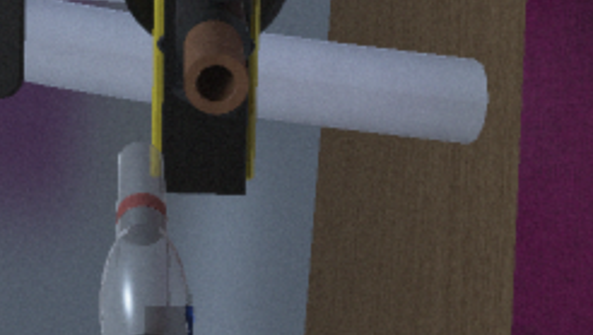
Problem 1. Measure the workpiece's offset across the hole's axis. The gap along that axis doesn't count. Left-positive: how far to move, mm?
-10.6 mm
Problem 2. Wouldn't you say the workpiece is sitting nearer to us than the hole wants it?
Yes
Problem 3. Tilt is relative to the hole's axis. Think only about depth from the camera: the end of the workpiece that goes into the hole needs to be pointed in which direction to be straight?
Away from the camera
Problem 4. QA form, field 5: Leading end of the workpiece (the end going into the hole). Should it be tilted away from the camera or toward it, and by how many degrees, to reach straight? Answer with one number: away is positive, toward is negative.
10°
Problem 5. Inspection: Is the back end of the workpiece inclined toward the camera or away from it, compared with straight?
The back end is inclined 10° away from the camera.
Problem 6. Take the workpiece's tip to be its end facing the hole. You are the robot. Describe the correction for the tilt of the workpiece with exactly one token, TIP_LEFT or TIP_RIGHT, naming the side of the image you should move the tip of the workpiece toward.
TIP_RIGHT
